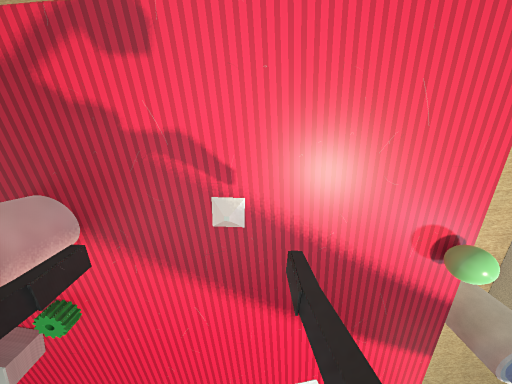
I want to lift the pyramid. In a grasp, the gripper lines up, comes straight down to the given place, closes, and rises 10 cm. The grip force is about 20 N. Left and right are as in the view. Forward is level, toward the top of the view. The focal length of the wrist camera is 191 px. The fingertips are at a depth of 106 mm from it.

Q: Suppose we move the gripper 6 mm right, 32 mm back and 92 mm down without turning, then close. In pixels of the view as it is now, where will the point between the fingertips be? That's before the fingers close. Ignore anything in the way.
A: (225, 225)

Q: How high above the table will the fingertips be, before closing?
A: 4 mm

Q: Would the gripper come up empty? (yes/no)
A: yes

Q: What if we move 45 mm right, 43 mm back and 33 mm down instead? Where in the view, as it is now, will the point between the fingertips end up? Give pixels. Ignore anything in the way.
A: (266, 274)

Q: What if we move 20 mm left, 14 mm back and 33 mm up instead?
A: (119, 339)
